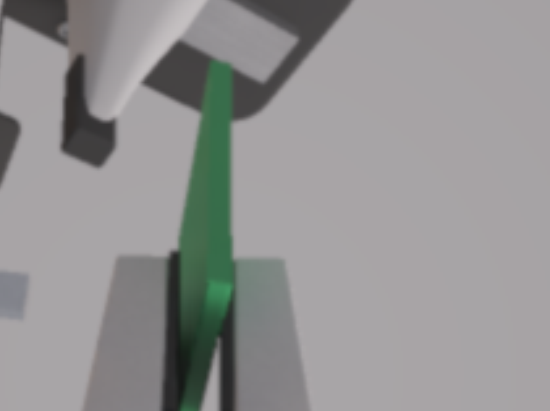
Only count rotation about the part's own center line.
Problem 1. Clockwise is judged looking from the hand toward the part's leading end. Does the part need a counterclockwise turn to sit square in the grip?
Yes
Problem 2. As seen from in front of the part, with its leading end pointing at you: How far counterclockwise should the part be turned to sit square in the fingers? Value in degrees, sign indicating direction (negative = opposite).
-8
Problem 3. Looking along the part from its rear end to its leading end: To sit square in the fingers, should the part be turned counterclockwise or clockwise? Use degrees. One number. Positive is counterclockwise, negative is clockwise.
8
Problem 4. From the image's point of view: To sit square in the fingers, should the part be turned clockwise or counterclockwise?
Counterclockwise
